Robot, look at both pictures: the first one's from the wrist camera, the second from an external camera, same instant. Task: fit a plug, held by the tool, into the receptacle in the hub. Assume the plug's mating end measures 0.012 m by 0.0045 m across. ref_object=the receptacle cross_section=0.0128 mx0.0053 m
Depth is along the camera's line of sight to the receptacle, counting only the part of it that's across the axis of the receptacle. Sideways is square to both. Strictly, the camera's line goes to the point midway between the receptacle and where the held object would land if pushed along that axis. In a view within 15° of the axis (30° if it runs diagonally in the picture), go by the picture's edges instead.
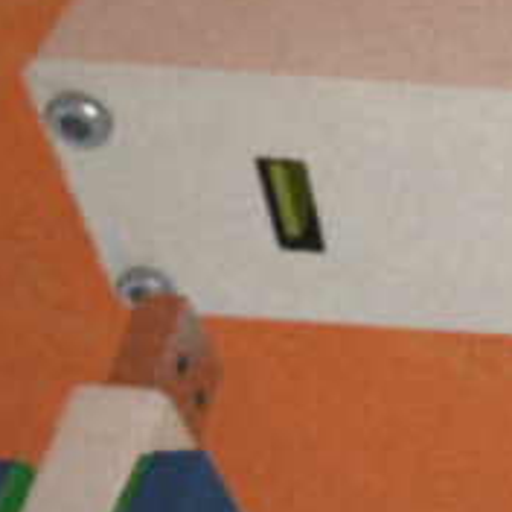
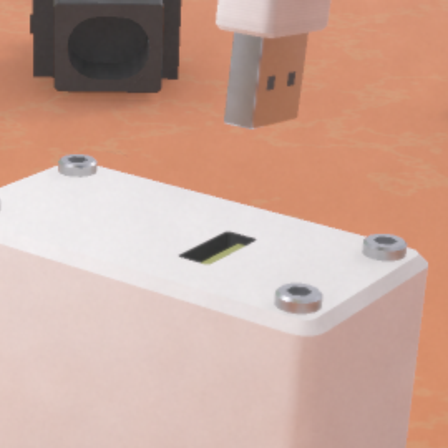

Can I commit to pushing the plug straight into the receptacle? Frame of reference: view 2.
Not yet. Swing the plug's back end 3° left and 5° toward the camera, pivoting on its tip. Shift the plug 4.7 mm left and 2.8 mm away from the camera. Then slide it straight in.
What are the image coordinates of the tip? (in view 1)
(183, 332)
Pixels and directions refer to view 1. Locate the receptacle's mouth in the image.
(291, 206)
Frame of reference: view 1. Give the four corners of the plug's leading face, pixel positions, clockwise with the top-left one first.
(139, 290), (188, 293), (225, 371), (180, 368)
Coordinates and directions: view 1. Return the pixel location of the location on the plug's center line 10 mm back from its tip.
(153, 417)
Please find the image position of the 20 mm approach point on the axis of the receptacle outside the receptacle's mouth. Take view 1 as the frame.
(238, 341)
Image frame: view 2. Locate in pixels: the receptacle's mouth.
(218, 247)
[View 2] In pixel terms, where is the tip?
(260, 121)
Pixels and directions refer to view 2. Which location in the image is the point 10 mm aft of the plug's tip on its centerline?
(270, 44)
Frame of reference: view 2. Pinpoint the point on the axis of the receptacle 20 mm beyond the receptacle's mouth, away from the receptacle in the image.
(226, 107)
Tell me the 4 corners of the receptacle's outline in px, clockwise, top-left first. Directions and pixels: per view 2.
(176, 256), (227, 230), (258, 239), (208, 265)
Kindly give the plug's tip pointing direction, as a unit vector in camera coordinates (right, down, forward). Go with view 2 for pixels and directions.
[-0.09, 0.92, 0.37]
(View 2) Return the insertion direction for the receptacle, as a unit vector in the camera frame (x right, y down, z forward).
[-0.02, 0.89, 0.45]
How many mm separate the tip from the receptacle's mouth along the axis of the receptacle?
19.2 mm
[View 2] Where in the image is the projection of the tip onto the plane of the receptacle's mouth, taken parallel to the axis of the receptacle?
(251, 256)
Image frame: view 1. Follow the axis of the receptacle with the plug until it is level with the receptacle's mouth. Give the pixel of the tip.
(239, 203)
